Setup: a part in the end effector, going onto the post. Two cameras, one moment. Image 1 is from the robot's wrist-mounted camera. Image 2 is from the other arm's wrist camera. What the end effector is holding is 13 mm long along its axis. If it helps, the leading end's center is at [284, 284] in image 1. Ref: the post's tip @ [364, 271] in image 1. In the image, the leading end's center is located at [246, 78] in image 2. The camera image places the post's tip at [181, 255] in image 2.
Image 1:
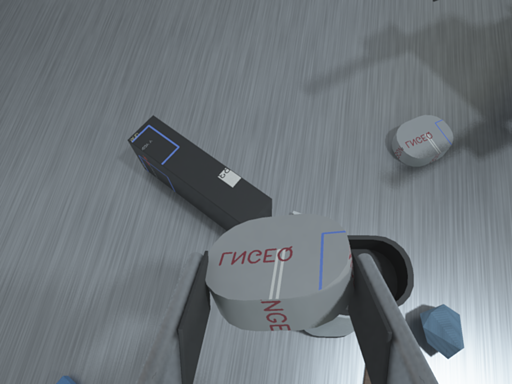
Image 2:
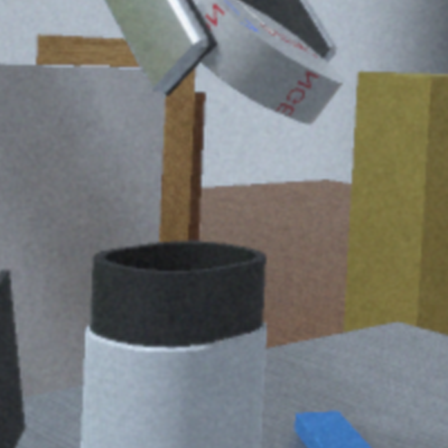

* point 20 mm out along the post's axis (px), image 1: [376, 258]
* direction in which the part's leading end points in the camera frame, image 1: [0.25, 0.80, 0.55]
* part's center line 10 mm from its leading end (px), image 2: [270, 45]
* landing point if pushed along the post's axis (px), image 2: [238, 232]
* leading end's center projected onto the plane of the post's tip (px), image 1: [280, 303]
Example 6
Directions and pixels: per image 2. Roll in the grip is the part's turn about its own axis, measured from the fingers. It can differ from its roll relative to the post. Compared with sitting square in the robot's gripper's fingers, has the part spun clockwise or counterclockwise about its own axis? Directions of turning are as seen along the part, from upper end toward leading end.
clockwise
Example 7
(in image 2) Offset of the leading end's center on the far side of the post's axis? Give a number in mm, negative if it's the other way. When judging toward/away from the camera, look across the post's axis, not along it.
32.6
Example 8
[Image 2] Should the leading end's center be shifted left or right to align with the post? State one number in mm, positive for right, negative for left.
-12.7
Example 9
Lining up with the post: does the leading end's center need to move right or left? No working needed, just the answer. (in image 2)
left
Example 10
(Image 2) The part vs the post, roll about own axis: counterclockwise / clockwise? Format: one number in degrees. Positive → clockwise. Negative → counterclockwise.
4
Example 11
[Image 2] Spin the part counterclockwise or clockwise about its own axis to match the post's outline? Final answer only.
counterclockwise
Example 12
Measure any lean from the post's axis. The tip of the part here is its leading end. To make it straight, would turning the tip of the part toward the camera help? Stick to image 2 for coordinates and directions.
Yes
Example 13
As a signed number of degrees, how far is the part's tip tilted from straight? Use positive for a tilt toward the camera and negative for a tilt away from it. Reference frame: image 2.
-11°
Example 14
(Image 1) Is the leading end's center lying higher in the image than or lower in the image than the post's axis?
lower
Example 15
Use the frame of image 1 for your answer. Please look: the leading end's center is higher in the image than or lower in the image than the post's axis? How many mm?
lower, 12.2 mm
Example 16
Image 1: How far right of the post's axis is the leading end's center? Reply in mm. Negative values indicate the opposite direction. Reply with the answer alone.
-32.8
